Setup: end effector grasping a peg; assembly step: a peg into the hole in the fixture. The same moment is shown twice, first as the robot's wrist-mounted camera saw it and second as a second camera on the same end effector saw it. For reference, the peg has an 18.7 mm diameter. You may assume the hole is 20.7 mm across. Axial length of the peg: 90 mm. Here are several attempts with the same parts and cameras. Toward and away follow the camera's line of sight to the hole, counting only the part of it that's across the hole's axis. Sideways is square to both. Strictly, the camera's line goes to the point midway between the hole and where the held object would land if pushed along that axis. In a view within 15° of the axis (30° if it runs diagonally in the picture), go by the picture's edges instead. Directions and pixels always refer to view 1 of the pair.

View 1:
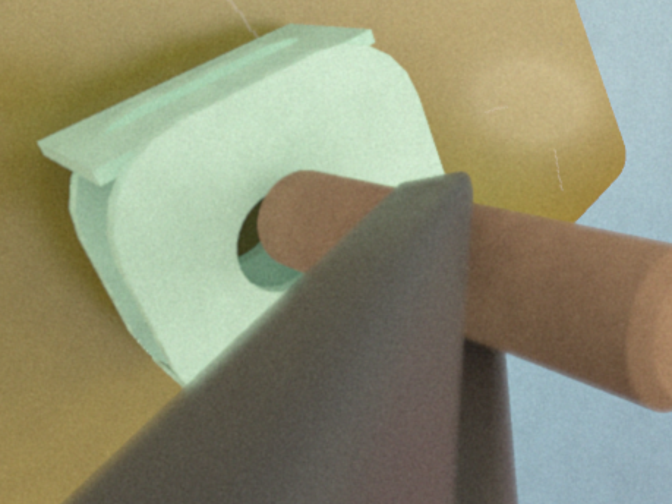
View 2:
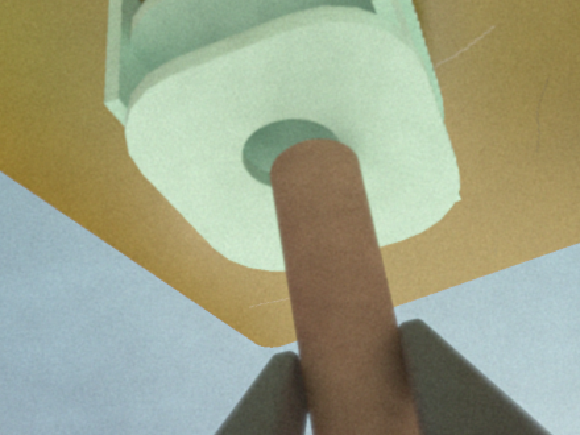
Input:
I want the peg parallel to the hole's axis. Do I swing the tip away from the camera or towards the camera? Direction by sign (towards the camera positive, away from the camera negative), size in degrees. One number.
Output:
2

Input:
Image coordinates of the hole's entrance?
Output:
(286, 239)

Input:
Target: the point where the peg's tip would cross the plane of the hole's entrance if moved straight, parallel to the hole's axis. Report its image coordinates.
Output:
(296, 216)

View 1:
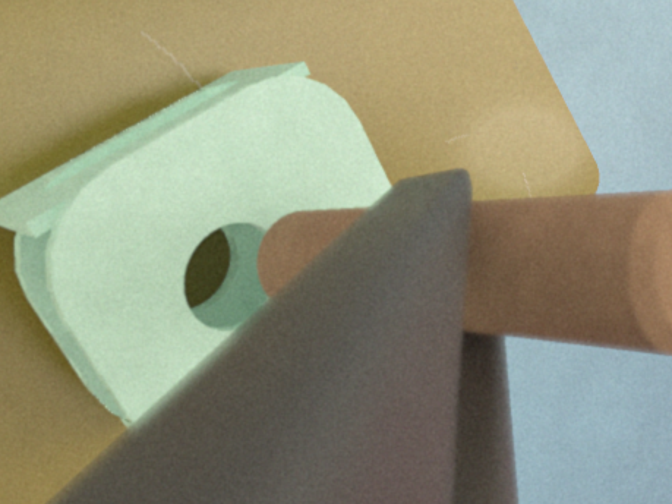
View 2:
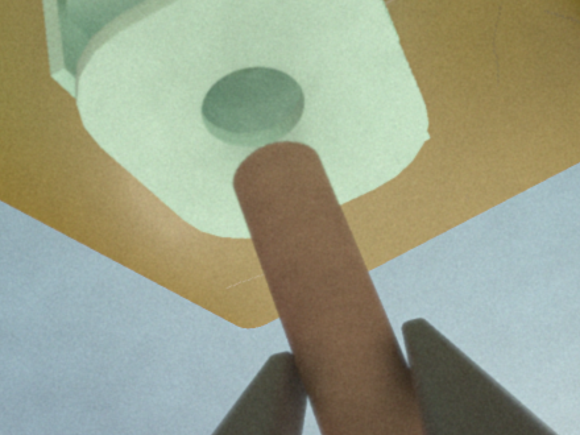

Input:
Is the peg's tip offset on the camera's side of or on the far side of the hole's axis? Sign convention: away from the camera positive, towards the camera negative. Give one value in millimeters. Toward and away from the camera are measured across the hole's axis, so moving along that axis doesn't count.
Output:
7.3

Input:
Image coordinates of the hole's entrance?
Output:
(236, 276)

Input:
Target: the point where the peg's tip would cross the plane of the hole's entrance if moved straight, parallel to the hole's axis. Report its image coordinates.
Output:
(278, 255)

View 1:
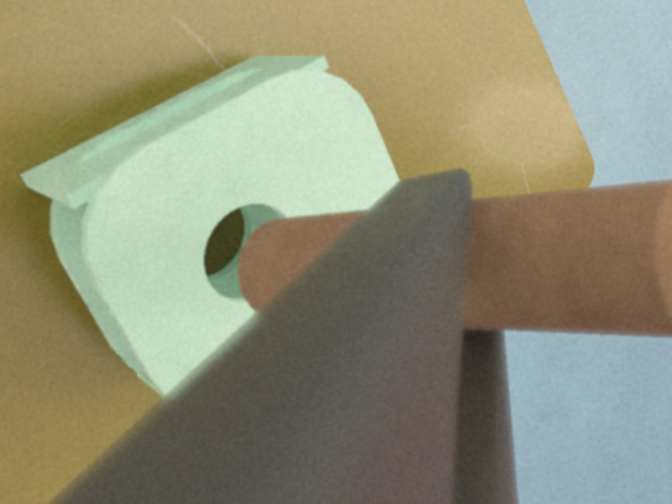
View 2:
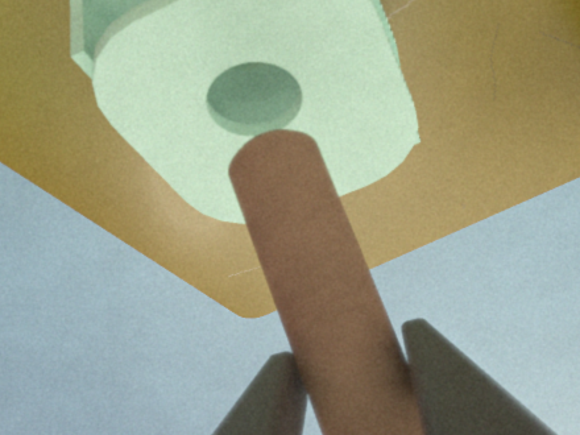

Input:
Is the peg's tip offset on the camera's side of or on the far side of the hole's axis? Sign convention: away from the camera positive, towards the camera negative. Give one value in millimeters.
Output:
-4.1

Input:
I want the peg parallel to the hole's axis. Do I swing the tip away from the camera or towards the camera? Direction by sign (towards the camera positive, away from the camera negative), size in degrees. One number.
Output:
-1

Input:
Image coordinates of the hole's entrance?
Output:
(251, 252)

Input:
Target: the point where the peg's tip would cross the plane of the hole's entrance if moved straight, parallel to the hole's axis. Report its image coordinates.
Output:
(233, 250)

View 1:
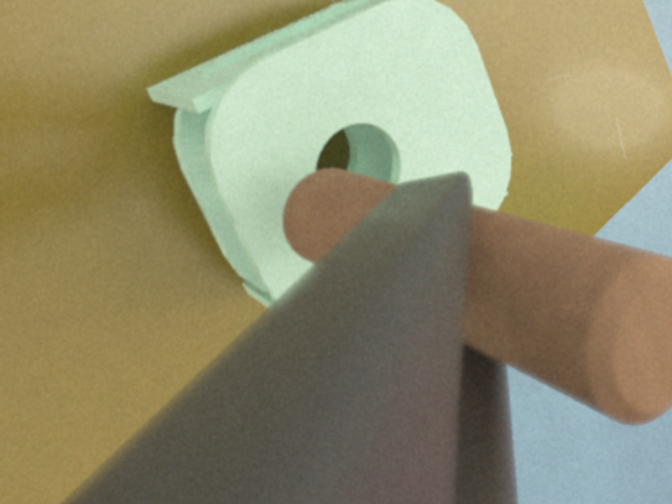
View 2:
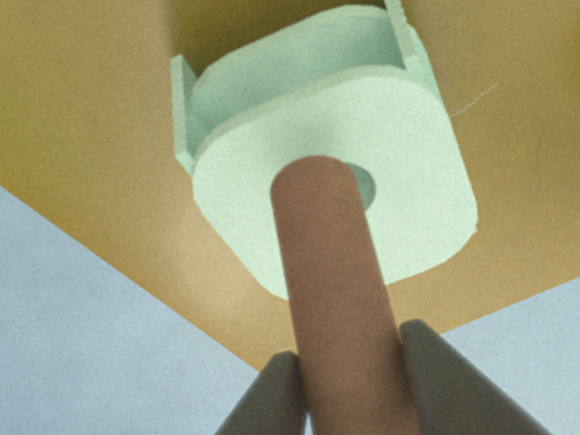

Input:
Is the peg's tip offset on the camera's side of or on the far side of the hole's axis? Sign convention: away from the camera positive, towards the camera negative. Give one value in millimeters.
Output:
-8.7

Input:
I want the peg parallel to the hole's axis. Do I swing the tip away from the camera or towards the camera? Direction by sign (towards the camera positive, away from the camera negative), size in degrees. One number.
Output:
2

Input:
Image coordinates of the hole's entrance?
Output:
(359, 170)

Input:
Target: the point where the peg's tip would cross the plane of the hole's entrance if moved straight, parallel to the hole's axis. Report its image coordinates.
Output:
(306, 206)

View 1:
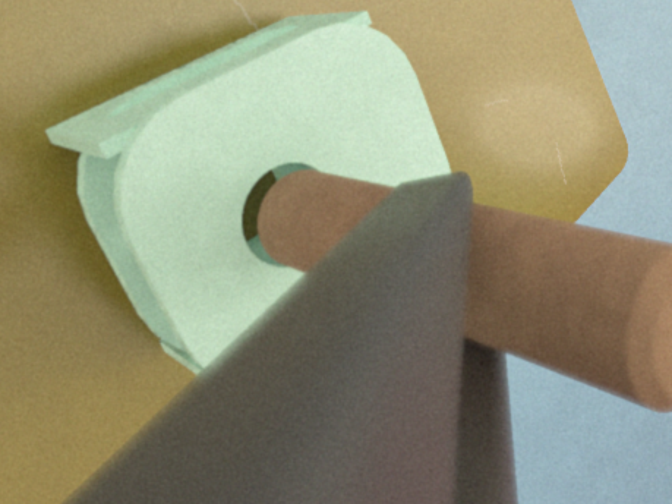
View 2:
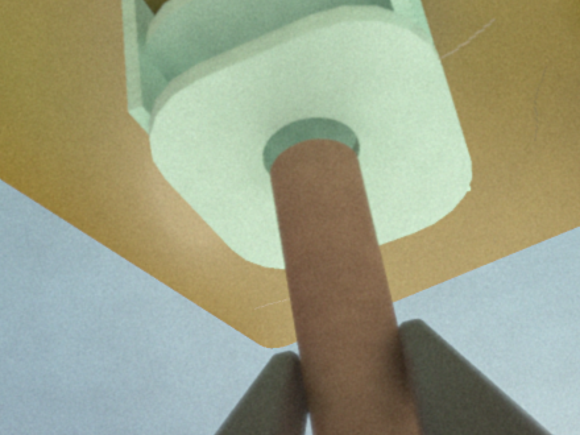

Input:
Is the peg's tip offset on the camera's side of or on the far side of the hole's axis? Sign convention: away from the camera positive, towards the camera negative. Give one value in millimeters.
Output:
0.0

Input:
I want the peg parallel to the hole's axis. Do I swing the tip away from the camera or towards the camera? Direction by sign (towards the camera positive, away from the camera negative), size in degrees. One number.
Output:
0

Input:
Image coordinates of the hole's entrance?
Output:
(291, 214)

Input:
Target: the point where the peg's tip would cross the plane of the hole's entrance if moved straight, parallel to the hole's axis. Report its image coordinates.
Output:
(291, 214)
